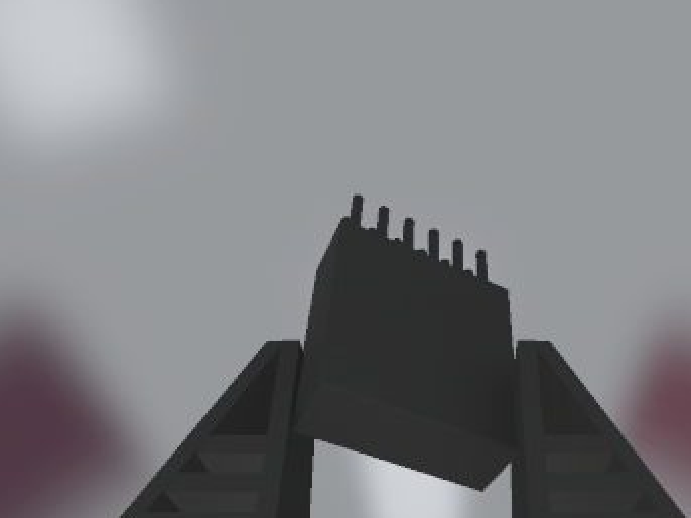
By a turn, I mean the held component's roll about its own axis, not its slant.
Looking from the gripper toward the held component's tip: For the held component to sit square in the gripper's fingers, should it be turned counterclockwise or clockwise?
Counterclockwise
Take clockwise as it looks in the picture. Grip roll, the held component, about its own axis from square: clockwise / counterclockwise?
Clockwise
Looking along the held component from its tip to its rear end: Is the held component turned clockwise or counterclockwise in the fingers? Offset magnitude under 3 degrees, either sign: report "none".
Counterclockwise
